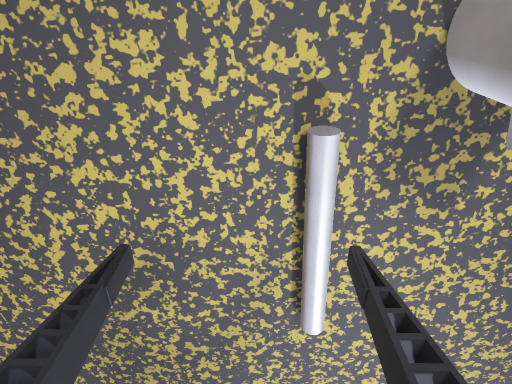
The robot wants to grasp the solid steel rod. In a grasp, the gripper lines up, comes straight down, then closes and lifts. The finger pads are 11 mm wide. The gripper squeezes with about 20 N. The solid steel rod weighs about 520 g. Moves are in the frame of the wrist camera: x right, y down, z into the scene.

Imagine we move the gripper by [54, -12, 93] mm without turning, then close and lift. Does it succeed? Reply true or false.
true

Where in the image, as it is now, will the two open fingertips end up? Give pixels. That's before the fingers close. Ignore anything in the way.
[250, 213] and [385, 214]

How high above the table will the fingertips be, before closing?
9 mm
